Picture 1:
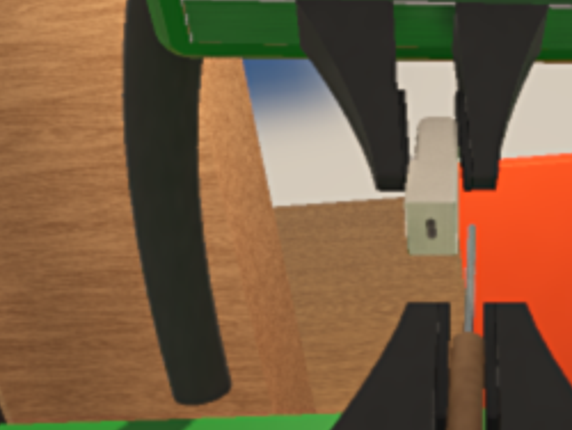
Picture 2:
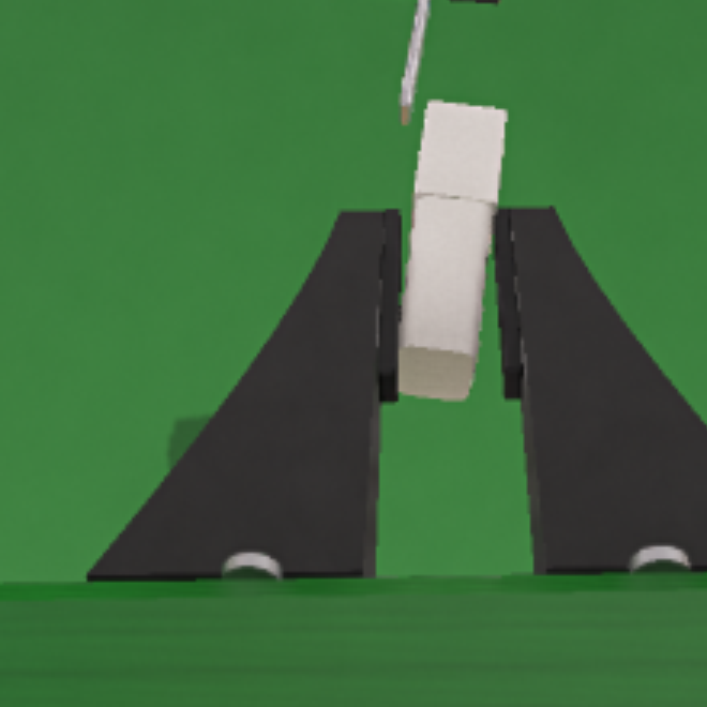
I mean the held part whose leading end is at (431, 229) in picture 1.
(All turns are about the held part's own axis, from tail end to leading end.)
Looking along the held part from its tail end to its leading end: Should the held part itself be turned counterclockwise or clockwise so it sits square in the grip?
Counterclockwise
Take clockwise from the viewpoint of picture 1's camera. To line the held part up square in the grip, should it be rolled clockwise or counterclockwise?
Clockwise
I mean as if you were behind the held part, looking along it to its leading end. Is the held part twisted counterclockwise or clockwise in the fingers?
Clockwise
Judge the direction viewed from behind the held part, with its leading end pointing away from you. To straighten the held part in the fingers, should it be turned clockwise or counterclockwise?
Counterclockwise
